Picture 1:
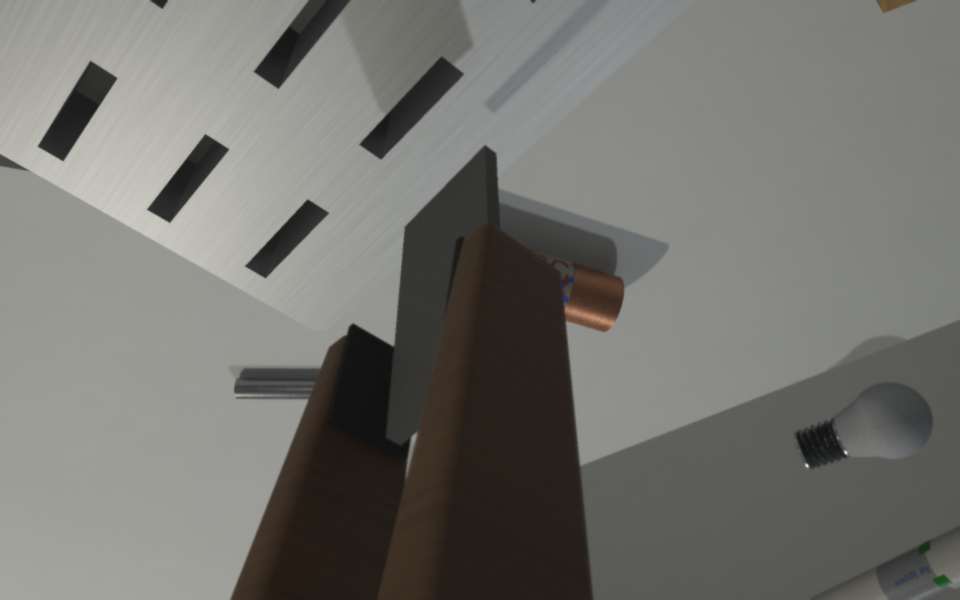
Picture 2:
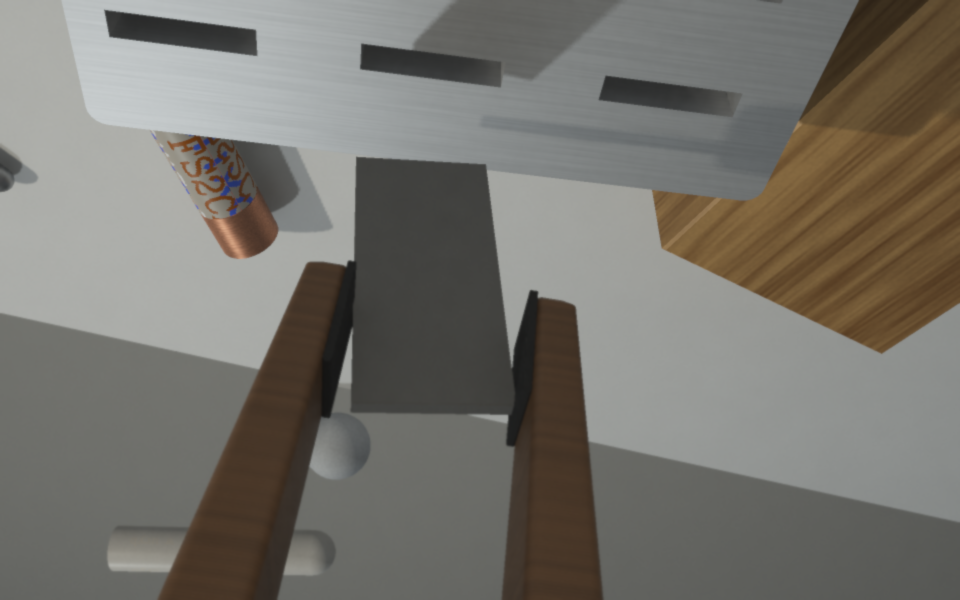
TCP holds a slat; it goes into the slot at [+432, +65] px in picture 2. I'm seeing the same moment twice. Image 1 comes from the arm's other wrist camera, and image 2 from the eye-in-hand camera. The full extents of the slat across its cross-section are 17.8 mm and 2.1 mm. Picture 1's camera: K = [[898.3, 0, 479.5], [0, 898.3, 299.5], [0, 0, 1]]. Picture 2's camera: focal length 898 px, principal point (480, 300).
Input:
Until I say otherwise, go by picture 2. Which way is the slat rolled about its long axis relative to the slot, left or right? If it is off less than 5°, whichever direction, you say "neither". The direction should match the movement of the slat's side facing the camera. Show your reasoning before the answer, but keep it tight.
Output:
Across its tip, its midline runs from (355, 161) to (484, 169)
Matched to the slot, that would run from (355, 161) to (484, 169)
So it's rolled about 0°
So: neither
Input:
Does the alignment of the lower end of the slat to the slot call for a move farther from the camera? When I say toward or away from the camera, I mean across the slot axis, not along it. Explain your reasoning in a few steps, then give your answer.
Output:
Picture 2: tip at (421, 165), slot at (432, 65)
Picture 1: tip at (449, 190), slot at (409, 110)
Let g be the gap along the axis, d the offset away from picture 2's camera, and s the offset to the right in picture 2
s ≈ -0.3 mm
In picture 2 it looks 13.4 mm out along the axis: 0.56 g + 0.83 d = 13.4
In picture 1 it looks 7.4 mm across the axis (right is positive): 0.89 d + 0.46 s = 7.4
Solving: g = 11.4 mm, d = 8.5 mm
So: No
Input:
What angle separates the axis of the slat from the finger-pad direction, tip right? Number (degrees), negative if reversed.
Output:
-10
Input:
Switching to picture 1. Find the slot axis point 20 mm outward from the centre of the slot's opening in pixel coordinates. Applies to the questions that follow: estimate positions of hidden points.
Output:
(394, 195)
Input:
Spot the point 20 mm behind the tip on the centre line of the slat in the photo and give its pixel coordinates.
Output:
(446, 279)
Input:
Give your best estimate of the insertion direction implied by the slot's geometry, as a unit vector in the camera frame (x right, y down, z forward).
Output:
[0.05, -0.70, 0.71]
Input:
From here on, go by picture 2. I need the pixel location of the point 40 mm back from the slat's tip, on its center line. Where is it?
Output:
(433, 405)
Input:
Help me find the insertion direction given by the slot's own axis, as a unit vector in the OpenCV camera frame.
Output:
[0.02, -0.75, 0.66]
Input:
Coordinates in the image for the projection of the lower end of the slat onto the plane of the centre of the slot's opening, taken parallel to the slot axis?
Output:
(425, 115)
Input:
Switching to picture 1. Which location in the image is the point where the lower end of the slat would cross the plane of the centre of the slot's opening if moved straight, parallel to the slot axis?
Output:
(454, 144)
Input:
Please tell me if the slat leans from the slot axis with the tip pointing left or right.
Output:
Left
